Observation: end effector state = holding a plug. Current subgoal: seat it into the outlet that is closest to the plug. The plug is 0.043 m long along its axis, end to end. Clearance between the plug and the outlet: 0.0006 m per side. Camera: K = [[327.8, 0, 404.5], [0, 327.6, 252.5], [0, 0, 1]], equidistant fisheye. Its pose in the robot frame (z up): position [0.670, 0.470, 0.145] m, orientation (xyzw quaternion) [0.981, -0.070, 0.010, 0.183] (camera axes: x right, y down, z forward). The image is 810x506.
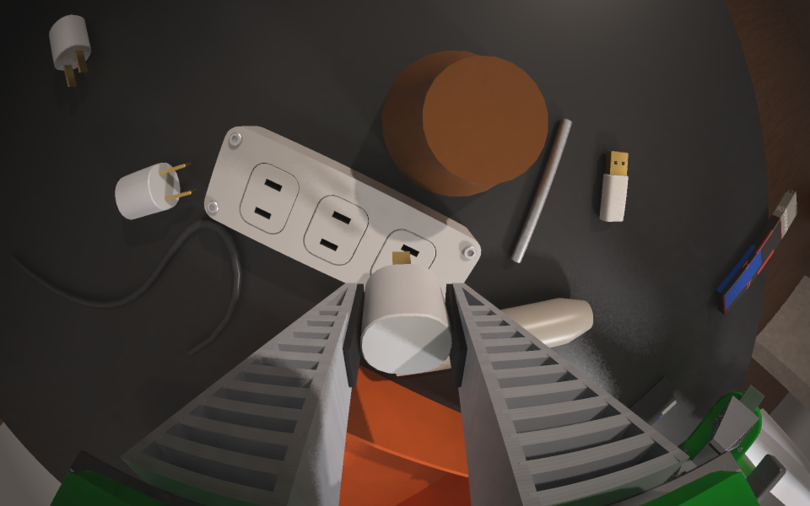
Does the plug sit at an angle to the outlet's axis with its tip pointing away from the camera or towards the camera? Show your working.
If it were straight, the plug would be seen about 24° from end-on
It's seen about 30° from end-on
Its rear end leans 30 - 24 = 6° away from the camera, so its tip points towards the camera
Final answer: towards
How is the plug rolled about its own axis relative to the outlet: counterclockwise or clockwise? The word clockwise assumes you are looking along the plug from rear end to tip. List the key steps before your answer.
Across its tip, its midline runs from [392, 268] to [409, 267]
Matched to the outlet, that would run from [393, 264] to [408, 271]
So it's rolled about 28° counterclockwise
Final answer: counterclockwise
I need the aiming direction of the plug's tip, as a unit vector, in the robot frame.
[0.01, 0.11, -0.99]
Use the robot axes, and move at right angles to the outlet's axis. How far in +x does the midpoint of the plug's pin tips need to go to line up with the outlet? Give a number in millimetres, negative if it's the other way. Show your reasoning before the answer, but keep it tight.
Move right ≈ 1.0 mm, along [1.00, -0.05, 0.00]
Move away from the camera ≈ 3.3 mm, along [-0.05, -1.00, 0.00]
x: 1.0 × 1.0 + 3.3 × -0.05 = 0.8 mm
Final answer: +0.8
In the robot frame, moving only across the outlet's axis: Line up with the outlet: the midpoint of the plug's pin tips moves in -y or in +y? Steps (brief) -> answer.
Move right ≈ 1.0 mm, along [1.00, -0.05, 0.00]
Move away from the camera ≈ 3.3 mm, along [-0.05, -1.00, 0.00]
y: 1.0 × -0.05 + 3.3 × -1.0 = -3.4 mm
Final answer: -y
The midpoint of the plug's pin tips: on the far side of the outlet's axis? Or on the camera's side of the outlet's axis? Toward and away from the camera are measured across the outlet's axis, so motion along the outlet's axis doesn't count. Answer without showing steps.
camera's side
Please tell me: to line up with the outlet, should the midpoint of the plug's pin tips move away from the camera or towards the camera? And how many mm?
3.3 mm away
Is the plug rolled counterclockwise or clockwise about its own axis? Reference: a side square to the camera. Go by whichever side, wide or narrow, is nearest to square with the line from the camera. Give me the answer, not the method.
clockwise
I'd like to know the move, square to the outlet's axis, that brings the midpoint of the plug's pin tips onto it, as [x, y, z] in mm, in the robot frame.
[0.8, -3.4, 0.0]
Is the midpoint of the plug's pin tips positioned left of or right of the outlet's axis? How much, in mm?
1.0 mm left
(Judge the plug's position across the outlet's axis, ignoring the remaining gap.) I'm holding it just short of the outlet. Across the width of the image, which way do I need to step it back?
To the right.
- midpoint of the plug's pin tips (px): [400, 267]
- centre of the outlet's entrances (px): [402, 263]
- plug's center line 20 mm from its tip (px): [403, 298]
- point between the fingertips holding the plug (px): [405, 302]
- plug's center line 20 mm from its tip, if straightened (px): [402, 292]
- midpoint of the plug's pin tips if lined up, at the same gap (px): [404, 275]
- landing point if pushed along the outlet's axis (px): [399, 256]
